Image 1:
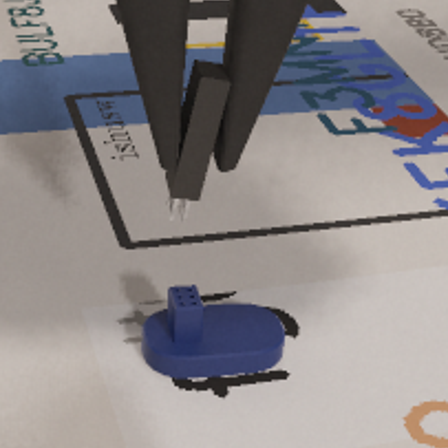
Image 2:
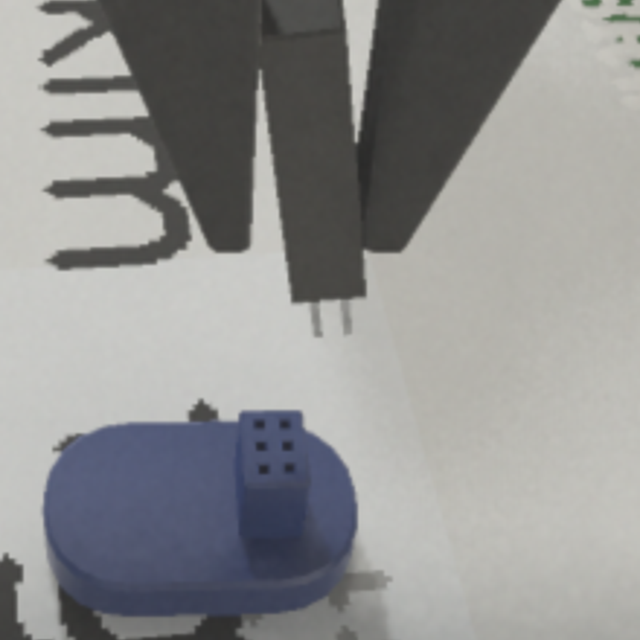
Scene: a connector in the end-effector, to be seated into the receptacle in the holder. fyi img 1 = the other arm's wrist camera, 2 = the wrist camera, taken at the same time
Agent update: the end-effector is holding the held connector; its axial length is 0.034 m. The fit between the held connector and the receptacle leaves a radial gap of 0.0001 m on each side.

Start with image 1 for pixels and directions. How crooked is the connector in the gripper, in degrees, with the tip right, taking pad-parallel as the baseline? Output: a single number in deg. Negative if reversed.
-8
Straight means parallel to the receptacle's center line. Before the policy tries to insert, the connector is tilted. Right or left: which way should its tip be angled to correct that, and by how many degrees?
Right, 10 degrees
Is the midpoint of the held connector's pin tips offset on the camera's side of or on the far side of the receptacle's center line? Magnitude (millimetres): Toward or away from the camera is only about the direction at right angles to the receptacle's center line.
0 mm
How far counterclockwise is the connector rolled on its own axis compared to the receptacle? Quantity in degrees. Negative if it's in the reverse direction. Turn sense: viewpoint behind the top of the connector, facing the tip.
-2
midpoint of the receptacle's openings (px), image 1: (185, 296)
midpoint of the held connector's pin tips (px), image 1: (175, 213)
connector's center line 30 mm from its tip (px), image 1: (208, 86)
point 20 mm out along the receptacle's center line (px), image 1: (190, 218)
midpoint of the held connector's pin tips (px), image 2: (330, 309)
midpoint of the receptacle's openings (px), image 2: (274, 445)
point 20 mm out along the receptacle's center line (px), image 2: (292, 313)
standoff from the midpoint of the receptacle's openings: 21 mm
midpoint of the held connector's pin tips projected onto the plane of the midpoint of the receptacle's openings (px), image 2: (307, 449)
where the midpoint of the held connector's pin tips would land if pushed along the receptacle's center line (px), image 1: (171, 296)
